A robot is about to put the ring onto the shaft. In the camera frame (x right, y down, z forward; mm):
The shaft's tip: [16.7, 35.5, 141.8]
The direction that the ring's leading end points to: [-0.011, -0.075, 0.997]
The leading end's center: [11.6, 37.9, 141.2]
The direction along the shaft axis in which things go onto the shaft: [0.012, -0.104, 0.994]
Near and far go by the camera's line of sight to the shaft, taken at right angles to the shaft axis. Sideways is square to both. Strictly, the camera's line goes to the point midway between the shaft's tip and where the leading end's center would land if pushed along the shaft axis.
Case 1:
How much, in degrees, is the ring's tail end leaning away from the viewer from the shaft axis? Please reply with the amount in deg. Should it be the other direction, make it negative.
-1

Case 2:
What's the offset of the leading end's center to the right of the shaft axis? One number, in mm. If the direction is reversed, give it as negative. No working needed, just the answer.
-5

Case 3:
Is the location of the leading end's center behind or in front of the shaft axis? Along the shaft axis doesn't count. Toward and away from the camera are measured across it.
behind

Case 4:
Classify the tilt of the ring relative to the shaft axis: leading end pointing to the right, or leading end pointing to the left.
left
